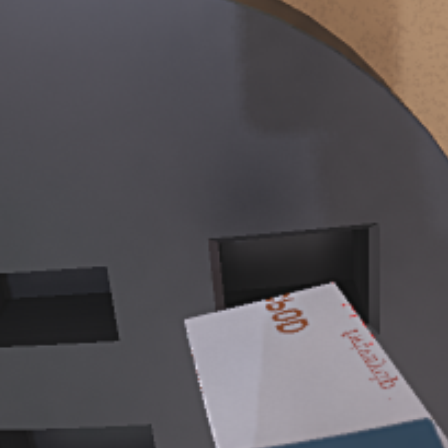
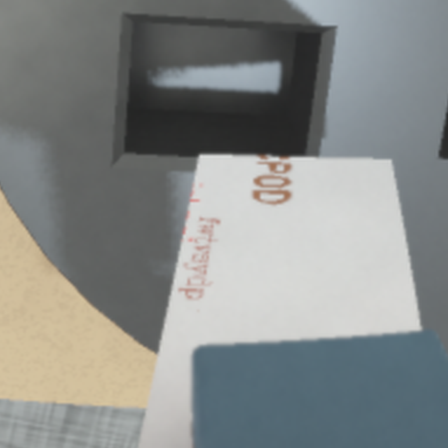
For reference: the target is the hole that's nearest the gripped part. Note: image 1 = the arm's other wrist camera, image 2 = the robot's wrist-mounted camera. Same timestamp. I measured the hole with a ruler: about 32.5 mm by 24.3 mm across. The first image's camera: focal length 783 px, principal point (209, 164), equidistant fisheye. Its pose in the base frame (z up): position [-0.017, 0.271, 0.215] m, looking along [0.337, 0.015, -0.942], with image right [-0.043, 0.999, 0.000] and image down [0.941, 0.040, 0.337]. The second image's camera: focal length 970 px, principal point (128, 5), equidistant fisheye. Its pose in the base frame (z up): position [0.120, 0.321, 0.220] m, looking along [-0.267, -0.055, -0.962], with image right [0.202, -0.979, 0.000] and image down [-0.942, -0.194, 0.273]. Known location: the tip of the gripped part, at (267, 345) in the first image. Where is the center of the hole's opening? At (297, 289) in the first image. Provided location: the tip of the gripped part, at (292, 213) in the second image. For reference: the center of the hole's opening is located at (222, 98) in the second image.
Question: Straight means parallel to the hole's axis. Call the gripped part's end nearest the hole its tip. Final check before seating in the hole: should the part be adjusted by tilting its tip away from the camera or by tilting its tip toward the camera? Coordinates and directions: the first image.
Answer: It should be adjusted by tilting its tip 2.5° toward the camera.

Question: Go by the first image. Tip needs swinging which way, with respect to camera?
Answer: Toward the camera.

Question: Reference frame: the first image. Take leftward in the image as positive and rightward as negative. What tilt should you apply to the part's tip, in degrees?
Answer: -9.1°

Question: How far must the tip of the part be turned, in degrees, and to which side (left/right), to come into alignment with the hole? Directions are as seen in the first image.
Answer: 9.1 degrees, right

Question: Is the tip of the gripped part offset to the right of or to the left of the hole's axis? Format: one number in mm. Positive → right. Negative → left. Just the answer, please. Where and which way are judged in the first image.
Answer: -8

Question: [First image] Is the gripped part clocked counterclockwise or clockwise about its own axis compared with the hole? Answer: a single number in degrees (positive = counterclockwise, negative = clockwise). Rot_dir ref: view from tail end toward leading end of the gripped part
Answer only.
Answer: 5.3

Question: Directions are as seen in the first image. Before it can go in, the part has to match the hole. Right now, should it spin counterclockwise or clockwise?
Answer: clockwise

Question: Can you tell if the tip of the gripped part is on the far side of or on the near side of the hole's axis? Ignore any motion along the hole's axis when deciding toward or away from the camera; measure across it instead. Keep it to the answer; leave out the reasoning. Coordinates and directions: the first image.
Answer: Near side

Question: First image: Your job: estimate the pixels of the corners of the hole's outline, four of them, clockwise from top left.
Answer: (218, 246), (370, 232), (370, 328), (228, 342)

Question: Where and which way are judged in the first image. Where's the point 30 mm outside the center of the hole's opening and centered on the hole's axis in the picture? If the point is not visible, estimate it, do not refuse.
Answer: (313, 366)

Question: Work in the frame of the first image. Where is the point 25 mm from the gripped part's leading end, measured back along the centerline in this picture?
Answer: (302, 421)

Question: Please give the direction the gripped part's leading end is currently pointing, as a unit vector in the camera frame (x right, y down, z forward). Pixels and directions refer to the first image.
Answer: [-0.15, -0.26, 0.95]

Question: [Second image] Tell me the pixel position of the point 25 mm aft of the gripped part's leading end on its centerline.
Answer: (290, 315)

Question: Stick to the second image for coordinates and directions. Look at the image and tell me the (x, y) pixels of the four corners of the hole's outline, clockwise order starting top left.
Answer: (132, 25), (324, 36), (306, 167), (123, 158)

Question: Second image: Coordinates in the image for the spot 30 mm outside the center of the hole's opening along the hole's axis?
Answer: (242, 175)

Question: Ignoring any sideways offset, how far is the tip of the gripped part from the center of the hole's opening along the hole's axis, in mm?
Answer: 30 mm

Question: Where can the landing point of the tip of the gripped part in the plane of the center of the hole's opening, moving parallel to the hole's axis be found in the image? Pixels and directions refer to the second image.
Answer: (266, 132)

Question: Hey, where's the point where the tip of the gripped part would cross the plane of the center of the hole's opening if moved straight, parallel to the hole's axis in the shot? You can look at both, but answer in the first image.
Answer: (258, 269)

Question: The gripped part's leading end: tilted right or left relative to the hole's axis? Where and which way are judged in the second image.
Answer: Right

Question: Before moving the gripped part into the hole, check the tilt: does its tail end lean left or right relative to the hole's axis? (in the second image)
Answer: Left
